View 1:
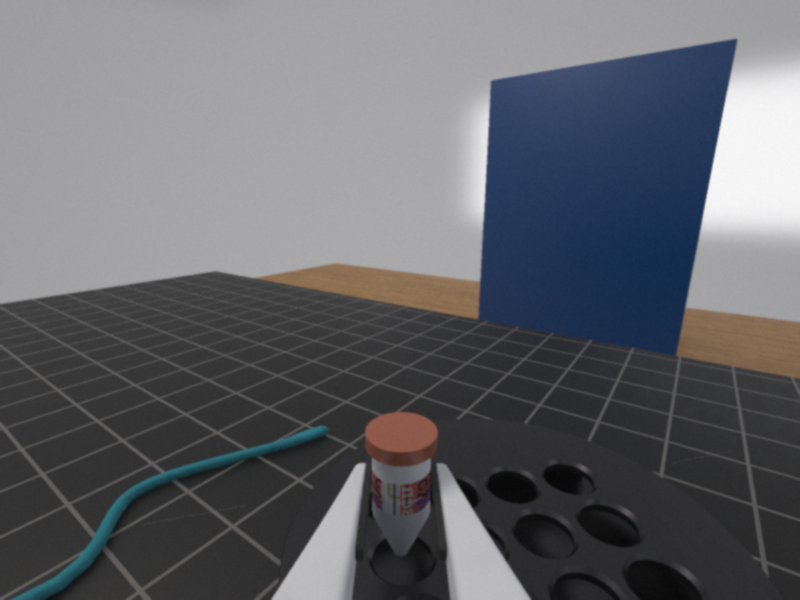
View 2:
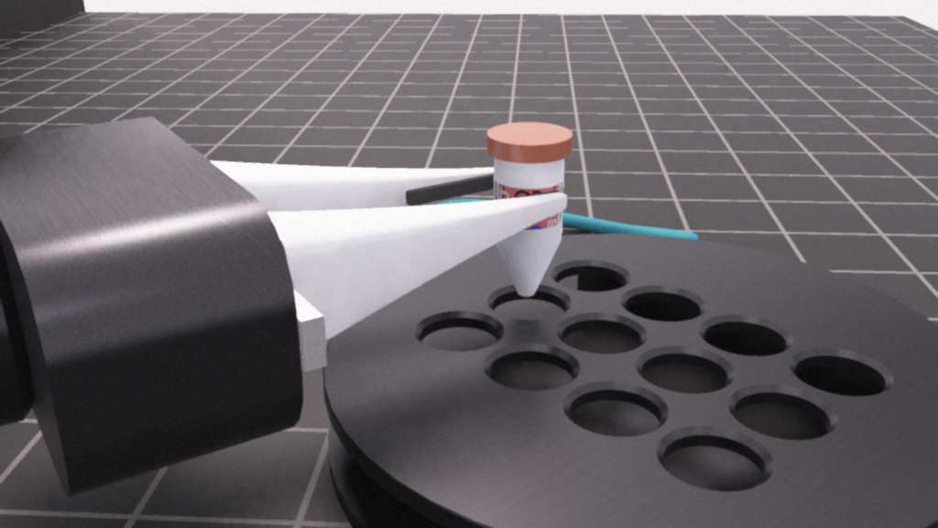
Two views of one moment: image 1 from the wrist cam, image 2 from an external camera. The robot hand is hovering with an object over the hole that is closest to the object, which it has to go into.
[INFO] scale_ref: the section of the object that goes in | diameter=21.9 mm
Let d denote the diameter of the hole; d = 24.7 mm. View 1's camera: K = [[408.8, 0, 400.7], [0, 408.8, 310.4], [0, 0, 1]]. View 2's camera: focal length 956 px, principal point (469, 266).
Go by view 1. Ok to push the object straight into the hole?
Yes. It's lined up and straight, so slide it straight in.
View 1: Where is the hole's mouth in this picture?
(402, 554)
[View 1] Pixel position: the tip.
(400, 550)
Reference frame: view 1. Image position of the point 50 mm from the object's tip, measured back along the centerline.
(401, 440)
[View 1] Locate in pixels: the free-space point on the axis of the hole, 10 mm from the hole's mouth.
(402, 534)
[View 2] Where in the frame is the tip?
(526, 293)
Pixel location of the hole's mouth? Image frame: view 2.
(529, 301)
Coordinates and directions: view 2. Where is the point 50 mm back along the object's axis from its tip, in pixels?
(529, 146)
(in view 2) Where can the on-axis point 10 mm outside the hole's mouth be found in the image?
(529, 273)
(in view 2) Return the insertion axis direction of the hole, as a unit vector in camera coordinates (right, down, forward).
[0.01, 0.92, 0.39]
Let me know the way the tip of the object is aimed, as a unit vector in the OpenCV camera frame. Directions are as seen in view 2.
[0.00, 0.92, 0.40]
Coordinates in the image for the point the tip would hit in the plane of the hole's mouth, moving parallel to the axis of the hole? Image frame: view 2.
(526, 300)
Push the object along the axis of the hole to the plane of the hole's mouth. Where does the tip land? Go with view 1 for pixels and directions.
(400, 556)
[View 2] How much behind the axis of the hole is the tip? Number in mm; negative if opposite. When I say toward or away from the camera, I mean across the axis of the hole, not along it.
+0.2
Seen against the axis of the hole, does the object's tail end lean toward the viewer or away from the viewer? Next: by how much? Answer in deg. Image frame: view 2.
0 degrees
